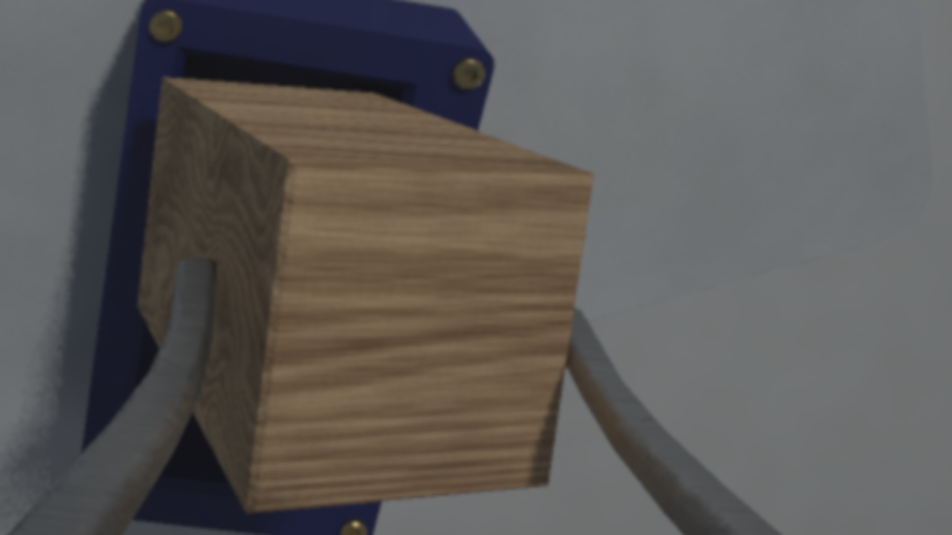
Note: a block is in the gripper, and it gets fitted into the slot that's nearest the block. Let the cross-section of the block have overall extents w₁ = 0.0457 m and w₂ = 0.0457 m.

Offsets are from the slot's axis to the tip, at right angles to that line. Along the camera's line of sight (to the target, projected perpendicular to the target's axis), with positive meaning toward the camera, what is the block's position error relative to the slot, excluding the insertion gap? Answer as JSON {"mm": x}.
{"mm": 1.1}

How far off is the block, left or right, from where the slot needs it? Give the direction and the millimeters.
4.1 mm left

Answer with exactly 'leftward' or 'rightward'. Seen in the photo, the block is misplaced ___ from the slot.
leftward

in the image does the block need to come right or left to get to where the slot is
right

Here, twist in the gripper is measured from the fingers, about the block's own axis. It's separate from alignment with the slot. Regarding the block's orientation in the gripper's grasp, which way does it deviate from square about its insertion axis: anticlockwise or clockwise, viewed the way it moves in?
Anticlockwise

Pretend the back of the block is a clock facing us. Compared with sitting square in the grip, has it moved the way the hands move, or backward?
It has moved backward, 1.9°.

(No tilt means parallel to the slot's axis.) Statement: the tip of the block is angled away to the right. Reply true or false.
false

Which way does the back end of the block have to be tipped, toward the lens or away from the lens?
Away from the lens

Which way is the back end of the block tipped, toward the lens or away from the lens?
Toward the lens

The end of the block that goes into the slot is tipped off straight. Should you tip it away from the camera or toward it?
toward
